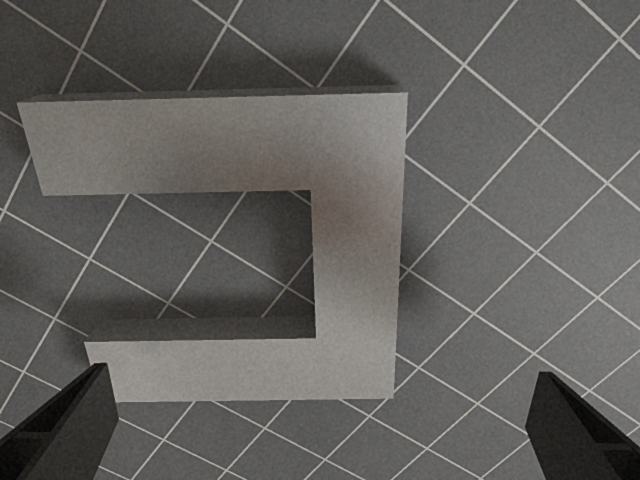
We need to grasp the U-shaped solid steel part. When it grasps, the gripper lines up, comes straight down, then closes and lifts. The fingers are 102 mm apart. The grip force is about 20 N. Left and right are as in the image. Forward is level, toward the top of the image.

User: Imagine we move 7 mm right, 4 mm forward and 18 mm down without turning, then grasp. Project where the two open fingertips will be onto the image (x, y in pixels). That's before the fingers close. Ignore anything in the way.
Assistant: [162, 336] and [536, 343]

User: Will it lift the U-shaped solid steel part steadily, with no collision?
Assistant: No.

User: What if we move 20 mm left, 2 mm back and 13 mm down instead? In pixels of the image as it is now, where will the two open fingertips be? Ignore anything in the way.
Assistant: [58, 363] and [437, 370]

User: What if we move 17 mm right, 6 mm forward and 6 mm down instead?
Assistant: [187, 355] and [597, 363]

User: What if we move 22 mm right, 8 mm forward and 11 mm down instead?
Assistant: [210, 336] and [607, 344]

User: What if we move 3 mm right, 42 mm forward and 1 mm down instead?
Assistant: [95, 232] and [584, 242]
